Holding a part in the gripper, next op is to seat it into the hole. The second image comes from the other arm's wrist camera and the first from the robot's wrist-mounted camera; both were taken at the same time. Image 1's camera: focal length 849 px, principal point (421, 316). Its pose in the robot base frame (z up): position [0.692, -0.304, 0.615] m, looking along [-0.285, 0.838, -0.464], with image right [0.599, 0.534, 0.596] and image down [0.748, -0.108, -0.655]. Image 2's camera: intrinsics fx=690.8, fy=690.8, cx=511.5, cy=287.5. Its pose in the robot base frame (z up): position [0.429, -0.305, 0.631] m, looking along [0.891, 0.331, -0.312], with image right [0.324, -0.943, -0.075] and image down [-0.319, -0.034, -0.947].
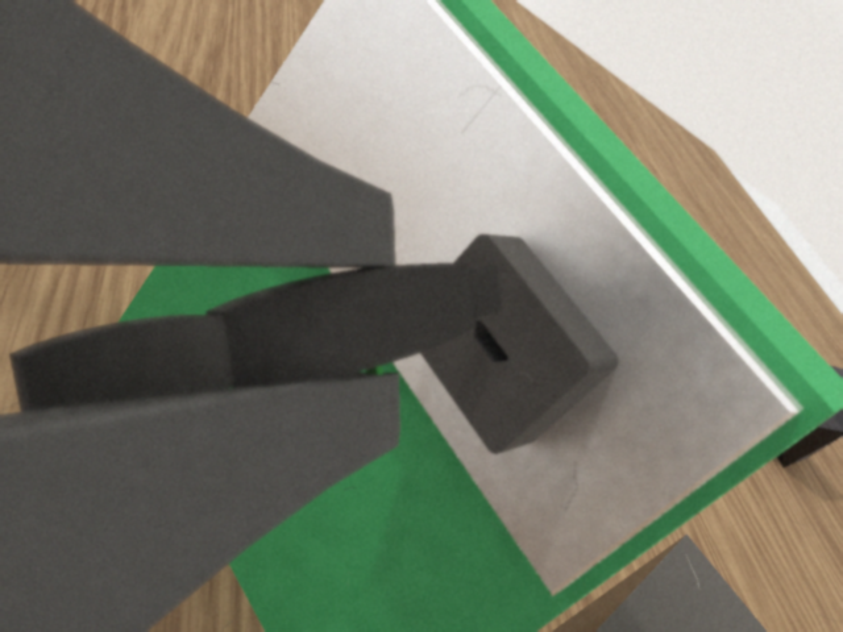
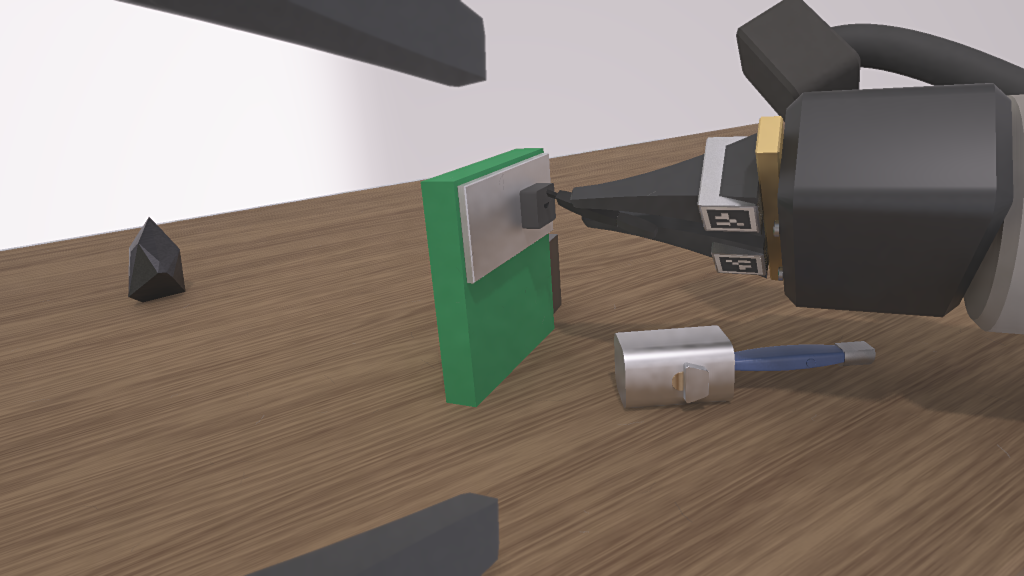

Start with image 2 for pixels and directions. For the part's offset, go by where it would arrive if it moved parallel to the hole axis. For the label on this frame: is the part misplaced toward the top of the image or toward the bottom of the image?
Top
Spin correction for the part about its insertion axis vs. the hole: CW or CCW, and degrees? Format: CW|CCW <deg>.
CCW 40
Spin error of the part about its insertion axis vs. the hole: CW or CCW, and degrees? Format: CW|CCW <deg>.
CW 40
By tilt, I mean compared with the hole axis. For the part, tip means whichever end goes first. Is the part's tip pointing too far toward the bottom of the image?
No
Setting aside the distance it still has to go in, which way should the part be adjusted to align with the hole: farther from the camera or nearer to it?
Farther
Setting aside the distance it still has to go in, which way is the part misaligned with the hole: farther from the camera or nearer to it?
Nearer
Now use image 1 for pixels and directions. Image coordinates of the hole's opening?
(488, 343)
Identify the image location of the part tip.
(495, 287)
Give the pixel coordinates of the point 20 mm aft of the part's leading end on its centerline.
(317, 327)
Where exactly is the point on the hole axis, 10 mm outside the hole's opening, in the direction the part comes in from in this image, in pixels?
(429, 350)
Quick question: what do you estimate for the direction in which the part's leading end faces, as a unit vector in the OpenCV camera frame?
[0.78, -0.18, 0.60]
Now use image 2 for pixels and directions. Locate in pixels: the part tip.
(547, 193)
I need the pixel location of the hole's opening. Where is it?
(546, 205)
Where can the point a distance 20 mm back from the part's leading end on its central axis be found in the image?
(596, 211)
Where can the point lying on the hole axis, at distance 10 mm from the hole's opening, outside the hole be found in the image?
(571, 205)
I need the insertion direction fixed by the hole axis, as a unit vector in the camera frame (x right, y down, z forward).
[-0.91, -0.07, 0.42]
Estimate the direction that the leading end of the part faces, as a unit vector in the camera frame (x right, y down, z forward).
[-0.86, -0.37, 0.36]
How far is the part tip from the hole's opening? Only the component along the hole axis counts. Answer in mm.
2.0 mm
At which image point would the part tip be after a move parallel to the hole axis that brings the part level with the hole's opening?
(542, 193)
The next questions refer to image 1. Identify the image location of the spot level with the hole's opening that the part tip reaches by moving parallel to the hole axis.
(506, 287)
